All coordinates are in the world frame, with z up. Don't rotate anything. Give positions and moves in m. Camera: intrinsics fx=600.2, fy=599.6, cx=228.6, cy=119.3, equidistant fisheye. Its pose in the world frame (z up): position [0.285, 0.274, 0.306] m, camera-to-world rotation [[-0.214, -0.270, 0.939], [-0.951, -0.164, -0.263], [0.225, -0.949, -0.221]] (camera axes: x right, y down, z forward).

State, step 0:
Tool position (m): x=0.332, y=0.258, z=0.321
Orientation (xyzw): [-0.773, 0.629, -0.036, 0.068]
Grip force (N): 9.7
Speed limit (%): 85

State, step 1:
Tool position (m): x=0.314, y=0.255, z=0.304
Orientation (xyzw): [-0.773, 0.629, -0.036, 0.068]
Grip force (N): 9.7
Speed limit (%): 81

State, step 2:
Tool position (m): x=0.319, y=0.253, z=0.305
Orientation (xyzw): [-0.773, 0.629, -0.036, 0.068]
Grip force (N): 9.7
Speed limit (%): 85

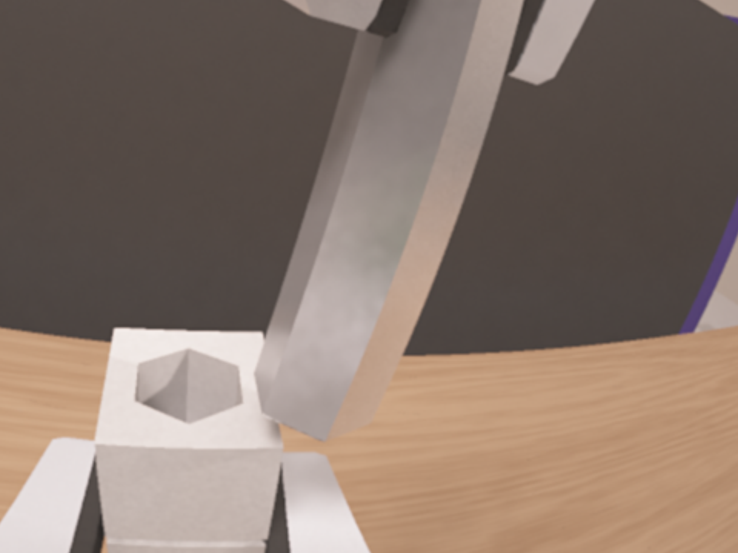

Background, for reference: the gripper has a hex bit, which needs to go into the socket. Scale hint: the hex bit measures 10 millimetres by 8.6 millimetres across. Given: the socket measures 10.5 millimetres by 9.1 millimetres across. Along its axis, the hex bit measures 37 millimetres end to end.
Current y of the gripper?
0.253
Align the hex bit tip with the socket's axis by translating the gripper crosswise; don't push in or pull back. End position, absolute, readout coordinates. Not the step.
x=0.326, y=0.261, z=0.304
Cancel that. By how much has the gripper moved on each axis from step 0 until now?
x=-0.013, y=-0.005, z=-0.016
